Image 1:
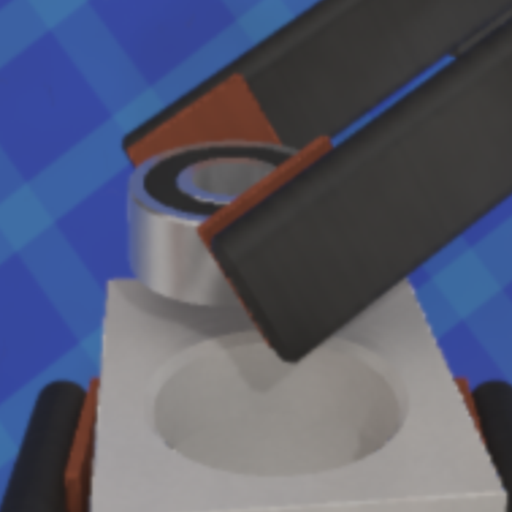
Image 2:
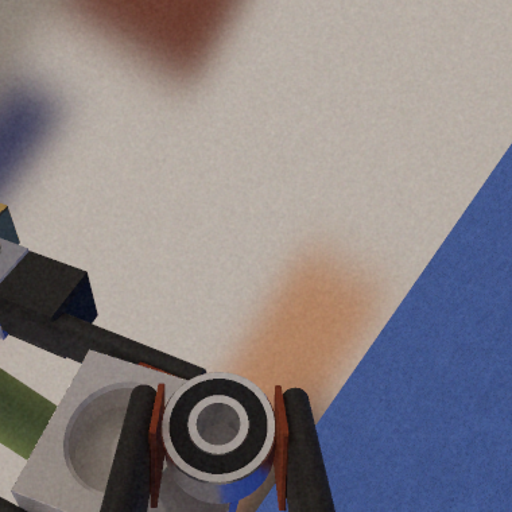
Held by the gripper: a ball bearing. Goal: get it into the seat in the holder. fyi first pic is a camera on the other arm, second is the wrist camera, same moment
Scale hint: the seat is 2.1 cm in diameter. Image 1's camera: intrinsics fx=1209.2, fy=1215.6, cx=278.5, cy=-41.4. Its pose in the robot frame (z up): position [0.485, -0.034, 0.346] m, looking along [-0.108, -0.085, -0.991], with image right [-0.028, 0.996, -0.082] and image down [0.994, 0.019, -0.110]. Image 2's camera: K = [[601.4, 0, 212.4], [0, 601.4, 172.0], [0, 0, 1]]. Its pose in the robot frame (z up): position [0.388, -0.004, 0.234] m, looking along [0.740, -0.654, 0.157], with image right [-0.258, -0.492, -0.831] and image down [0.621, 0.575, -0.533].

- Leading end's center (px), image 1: (232, 254)
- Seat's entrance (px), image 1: (276, 395)
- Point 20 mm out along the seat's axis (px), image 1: (275, 172)
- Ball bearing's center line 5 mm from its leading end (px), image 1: (232, 207)
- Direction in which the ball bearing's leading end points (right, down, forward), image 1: [-0.01, 0.97, 0.23]
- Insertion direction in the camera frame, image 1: [0.00, 0.98, 0.19]
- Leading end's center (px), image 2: (219, 444)
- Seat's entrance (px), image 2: (122, 435)
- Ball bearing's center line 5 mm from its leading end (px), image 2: (218, 431)
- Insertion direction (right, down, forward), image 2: [0.00, 0.75, 0.66]
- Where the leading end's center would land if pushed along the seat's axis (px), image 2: (219, 454)
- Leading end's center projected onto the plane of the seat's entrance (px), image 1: (232, 293)
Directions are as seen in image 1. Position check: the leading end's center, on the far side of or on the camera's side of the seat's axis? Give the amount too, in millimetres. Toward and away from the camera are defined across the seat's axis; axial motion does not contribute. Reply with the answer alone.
Far side, 18.8 mm
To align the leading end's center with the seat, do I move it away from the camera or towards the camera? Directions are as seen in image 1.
Towards
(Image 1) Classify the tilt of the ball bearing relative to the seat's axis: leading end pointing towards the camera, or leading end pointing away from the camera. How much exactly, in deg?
Away, 2 degrees
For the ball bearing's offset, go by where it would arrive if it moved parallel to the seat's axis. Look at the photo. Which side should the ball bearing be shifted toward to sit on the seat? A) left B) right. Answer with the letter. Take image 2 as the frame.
A
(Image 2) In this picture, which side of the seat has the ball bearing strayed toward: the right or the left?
It has strayed toward the right.
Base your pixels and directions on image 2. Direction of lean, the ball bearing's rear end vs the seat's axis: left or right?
Left
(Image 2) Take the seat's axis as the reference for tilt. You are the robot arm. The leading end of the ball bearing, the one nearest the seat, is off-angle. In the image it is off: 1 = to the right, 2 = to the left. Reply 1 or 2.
1
